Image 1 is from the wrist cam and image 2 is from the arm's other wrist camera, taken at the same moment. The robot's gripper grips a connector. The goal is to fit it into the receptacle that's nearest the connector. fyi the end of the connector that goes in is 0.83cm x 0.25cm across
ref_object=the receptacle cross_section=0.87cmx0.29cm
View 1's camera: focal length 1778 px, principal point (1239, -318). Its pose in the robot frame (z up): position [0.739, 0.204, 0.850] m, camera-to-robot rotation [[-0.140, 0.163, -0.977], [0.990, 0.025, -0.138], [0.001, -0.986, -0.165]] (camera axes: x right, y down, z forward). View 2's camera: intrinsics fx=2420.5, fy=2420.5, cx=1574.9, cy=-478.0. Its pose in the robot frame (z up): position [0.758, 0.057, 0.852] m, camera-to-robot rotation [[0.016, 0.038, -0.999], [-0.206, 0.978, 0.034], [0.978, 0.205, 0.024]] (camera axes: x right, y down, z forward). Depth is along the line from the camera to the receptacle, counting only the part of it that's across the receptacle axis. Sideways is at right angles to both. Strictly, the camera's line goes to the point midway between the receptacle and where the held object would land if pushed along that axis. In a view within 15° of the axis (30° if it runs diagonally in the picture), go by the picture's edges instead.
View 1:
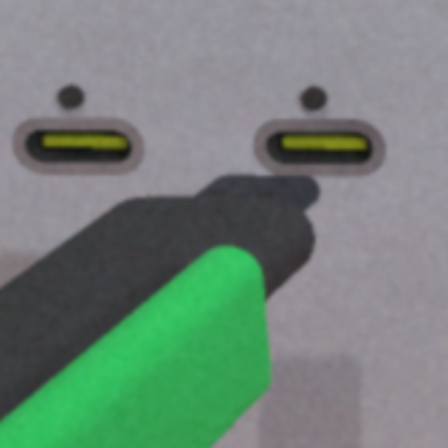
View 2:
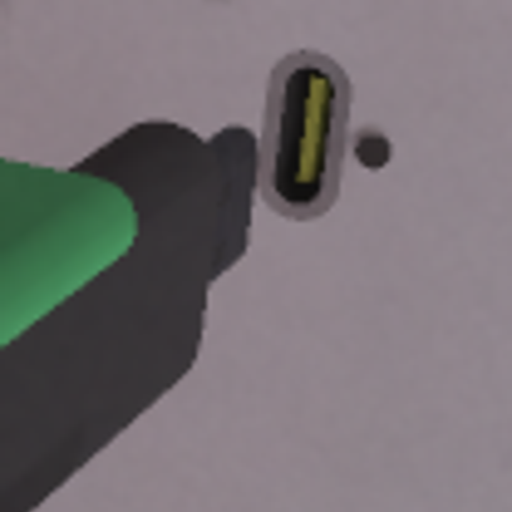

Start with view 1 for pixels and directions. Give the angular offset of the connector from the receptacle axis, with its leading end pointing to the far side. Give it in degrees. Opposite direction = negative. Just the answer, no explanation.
0
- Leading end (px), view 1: (267, 188)
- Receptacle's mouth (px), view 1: (319, 147)
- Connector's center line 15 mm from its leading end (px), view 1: (145, 287)
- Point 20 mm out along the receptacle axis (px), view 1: (168, 270)
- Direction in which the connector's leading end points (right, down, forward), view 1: [0.01, -0.16, 0.99]
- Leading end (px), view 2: (233, 192)
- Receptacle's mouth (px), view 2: (304, 135)
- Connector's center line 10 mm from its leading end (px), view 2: (125, 277)
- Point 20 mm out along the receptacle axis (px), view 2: (95, 299)
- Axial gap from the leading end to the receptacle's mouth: 7.5 mm
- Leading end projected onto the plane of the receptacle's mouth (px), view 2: (305, 136)
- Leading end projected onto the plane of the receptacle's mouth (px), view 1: (319, 146)
